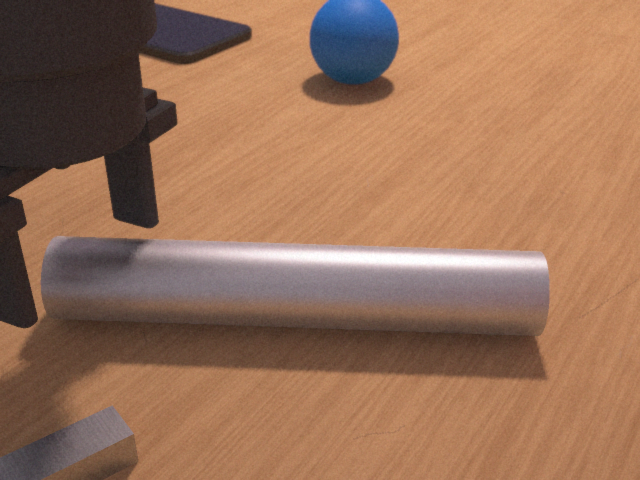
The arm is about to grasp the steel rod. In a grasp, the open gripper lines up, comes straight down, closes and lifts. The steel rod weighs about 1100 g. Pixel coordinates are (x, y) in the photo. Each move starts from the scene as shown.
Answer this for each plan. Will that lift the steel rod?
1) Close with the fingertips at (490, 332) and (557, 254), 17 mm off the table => No.
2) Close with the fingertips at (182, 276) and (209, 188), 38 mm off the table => No.
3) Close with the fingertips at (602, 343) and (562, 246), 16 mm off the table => No.
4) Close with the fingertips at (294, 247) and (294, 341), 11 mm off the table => Yes.
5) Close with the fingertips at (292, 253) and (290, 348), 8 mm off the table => Yes.
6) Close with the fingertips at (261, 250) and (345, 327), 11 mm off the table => No.
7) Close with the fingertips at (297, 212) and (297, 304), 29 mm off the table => No.
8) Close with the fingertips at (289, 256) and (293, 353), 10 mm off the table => Yes.
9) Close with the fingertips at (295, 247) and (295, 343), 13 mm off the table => Yes.
